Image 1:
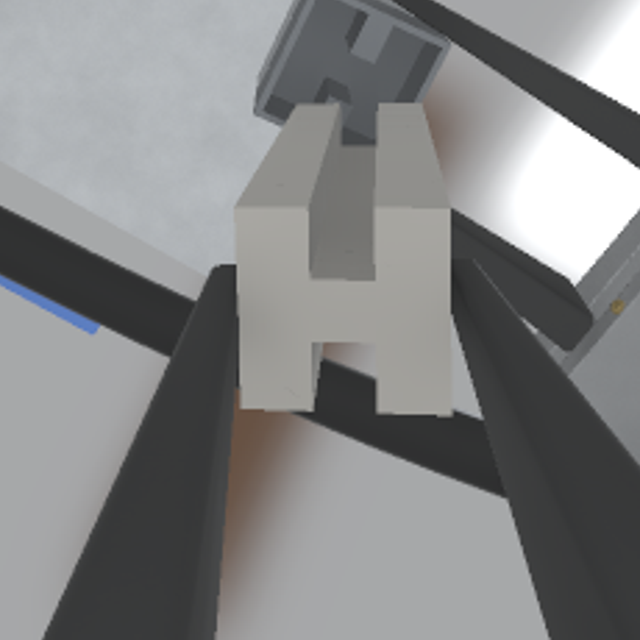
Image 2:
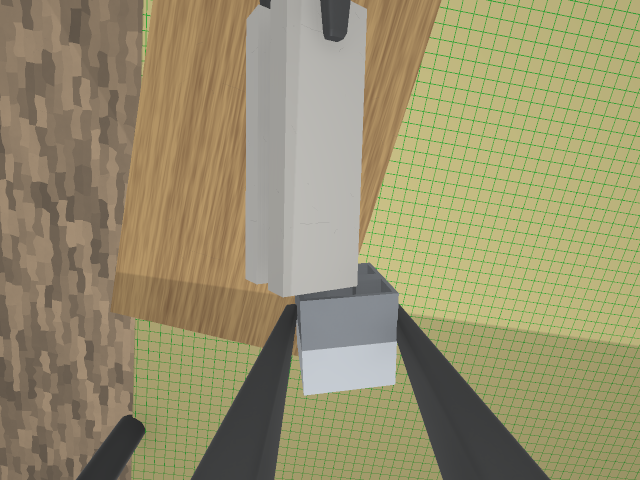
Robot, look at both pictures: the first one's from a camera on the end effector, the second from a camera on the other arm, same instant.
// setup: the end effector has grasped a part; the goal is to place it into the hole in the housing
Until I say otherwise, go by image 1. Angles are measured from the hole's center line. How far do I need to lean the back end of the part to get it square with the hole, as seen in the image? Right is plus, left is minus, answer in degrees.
4°
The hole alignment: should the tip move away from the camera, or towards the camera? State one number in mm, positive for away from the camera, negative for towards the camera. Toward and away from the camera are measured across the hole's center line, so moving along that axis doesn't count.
-24.3
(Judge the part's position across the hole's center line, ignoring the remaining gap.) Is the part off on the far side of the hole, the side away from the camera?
Yes
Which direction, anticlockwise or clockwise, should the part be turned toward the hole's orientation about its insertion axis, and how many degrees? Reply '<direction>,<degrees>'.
clockwise,27
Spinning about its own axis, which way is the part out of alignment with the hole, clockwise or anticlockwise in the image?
It's out anticlockwise.
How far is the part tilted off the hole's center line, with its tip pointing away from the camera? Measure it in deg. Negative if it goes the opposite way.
+8
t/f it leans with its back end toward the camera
true
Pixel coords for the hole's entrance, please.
[351, 79]
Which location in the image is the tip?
[359, 164]
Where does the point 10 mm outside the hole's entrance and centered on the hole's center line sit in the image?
[353, 88]
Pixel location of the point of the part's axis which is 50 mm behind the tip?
[354, 210]
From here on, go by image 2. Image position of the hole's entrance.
[340, 279]
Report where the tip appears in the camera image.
[299, 282]
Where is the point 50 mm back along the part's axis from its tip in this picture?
[301, 168]
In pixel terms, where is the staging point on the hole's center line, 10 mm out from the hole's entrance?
[340, 259]
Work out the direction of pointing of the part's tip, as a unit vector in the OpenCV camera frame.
[-0.02, 1.00, 0.09]
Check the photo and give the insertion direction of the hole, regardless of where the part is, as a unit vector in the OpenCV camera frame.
[0.02, 0.97, 0.25]
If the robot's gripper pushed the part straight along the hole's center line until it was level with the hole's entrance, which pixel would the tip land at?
[300, 292]
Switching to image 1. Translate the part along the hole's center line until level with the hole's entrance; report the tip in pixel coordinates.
[358, 158]
